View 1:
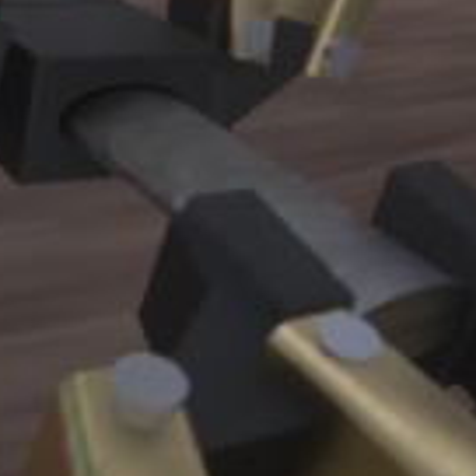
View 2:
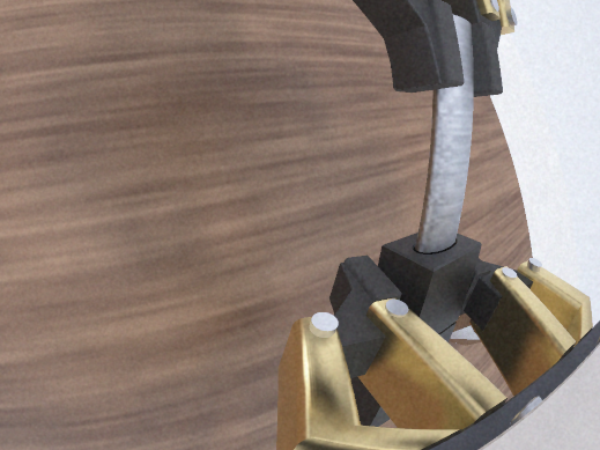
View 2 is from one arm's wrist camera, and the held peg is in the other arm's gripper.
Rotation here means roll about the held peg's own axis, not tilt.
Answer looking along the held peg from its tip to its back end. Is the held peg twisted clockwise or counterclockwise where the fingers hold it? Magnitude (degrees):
0°
